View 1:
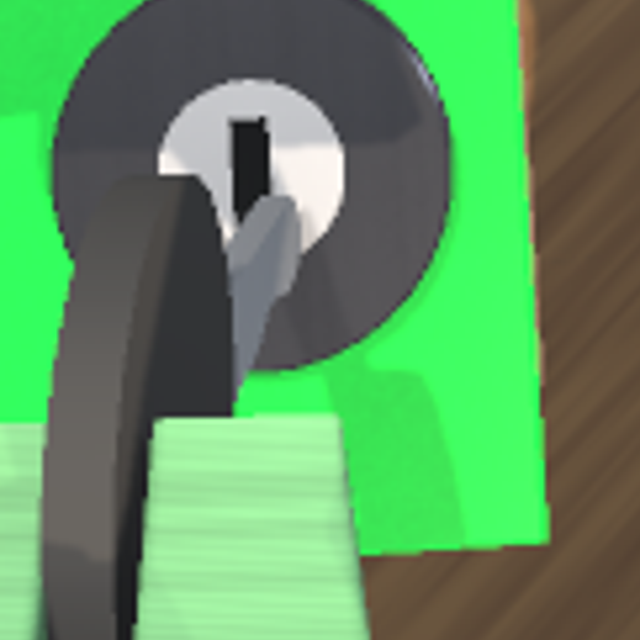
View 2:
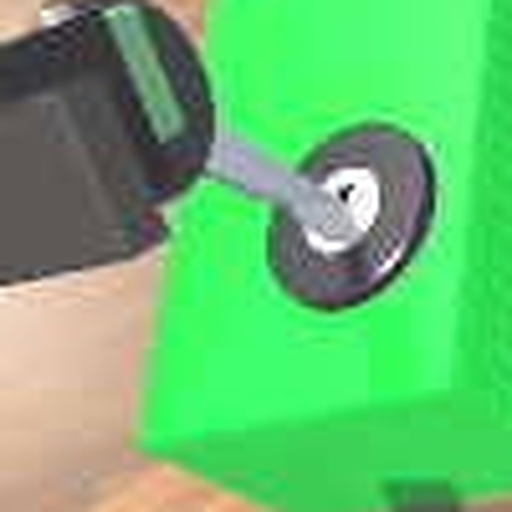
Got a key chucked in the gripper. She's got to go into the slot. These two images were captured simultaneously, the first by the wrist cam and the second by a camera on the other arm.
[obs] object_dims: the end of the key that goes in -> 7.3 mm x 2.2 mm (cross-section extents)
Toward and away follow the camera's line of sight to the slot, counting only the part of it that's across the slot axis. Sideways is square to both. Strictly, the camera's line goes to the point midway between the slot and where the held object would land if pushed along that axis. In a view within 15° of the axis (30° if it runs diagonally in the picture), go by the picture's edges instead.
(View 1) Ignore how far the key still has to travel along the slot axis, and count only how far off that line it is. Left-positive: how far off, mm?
-2 mm
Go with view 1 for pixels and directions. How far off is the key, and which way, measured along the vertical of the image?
4 mm toward the bottom
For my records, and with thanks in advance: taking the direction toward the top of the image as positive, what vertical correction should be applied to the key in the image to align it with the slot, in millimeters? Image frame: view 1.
+4 mm
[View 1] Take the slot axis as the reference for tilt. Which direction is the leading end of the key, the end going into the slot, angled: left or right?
right
